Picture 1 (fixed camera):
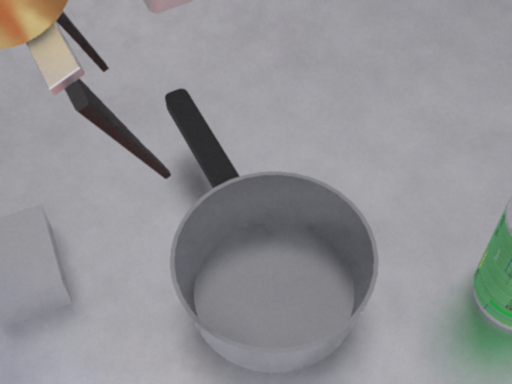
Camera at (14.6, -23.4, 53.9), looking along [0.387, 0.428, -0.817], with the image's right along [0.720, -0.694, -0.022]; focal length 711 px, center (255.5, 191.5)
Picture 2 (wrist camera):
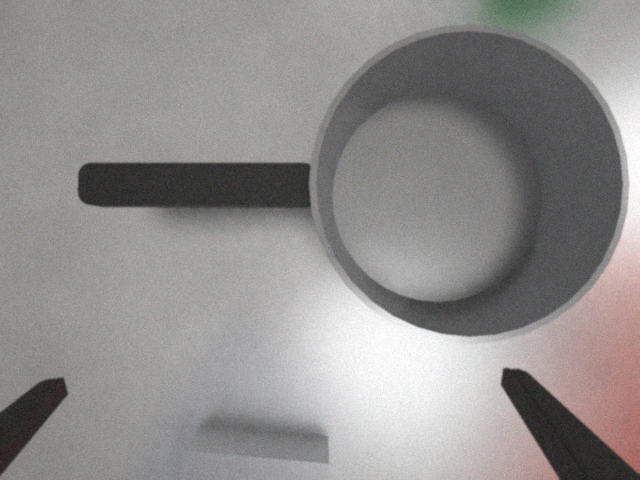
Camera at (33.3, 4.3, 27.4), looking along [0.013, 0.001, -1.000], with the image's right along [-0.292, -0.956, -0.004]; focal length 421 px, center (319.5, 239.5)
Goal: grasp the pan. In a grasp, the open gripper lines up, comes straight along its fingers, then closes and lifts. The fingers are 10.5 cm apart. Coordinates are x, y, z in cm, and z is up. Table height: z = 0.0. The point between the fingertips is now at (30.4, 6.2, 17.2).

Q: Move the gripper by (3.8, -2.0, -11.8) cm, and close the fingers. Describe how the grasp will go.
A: It swings in the fingers, since they grip too far from its center of mass.

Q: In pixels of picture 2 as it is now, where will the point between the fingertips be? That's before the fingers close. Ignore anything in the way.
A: (320, 226)

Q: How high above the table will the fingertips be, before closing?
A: 5.3 cm
